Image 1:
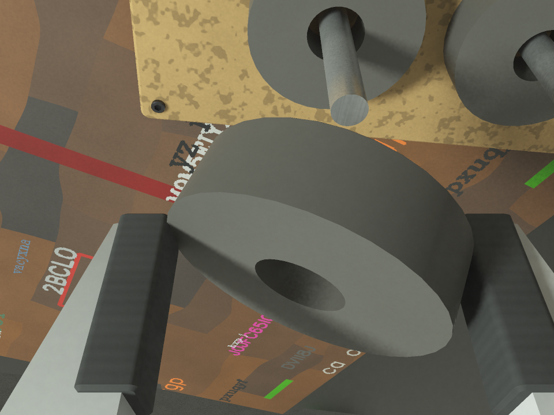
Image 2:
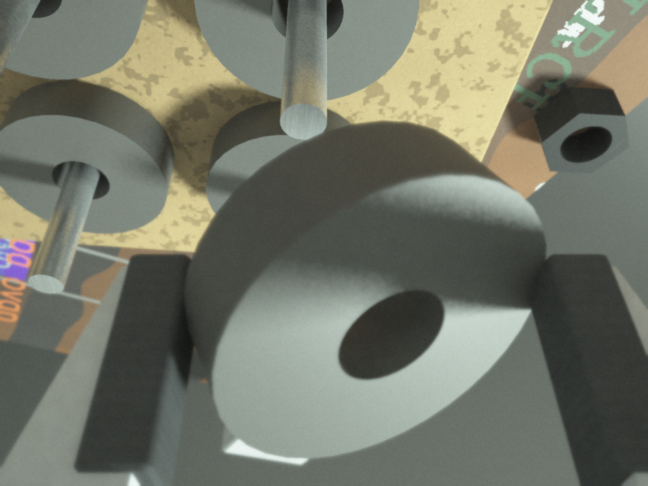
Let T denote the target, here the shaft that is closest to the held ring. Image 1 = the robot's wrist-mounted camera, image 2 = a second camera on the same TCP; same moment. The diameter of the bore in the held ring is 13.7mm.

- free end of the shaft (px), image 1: [349, 110]
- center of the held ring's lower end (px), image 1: [329, 216]
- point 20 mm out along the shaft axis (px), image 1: [362, 181]
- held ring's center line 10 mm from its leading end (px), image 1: [305, 272]
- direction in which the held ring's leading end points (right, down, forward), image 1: [0.40, -0.79, 0.47]
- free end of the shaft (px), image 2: [303, 122]
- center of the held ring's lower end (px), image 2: [346, 270]
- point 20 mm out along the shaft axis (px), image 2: [300, 220]
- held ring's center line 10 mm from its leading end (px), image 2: [382, 323]
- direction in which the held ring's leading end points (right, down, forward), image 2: [-0.40, -0.58, 0.71]
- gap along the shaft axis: 28.2 mm
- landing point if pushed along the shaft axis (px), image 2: [342, 123]
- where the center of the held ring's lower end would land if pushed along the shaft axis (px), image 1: [318, 109]

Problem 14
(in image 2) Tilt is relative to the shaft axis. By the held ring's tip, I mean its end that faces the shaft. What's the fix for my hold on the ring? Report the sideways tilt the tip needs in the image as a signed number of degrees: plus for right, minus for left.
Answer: 24°

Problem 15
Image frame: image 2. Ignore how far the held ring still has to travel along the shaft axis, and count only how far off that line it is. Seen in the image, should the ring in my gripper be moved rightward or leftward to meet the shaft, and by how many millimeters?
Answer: Leftward, 6.0 mm

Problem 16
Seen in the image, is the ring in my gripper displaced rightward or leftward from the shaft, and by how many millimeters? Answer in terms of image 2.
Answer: Rightward, 6.0 mm

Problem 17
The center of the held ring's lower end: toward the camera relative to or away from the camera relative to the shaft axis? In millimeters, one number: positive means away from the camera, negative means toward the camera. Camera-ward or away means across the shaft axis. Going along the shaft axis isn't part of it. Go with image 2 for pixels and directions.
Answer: 0.3

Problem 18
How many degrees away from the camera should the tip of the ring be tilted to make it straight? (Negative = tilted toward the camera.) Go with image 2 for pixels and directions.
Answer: -13°

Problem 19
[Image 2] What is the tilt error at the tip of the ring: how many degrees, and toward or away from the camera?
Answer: 13° away from the camera
